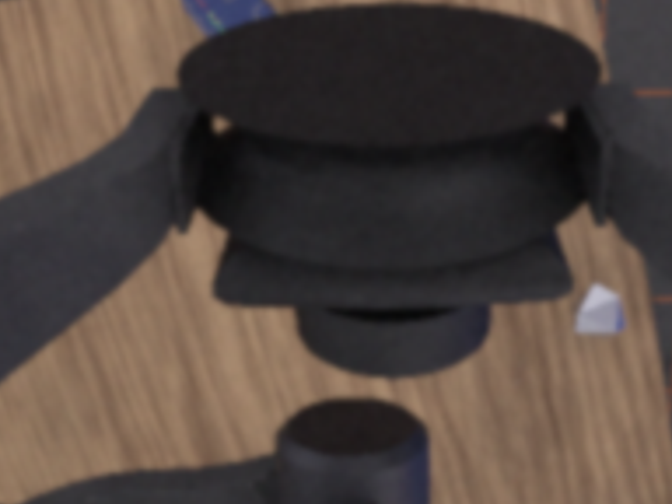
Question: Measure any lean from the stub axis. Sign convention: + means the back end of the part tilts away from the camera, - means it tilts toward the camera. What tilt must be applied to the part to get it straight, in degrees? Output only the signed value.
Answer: +13
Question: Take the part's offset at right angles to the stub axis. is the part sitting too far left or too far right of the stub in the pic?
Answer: too far right
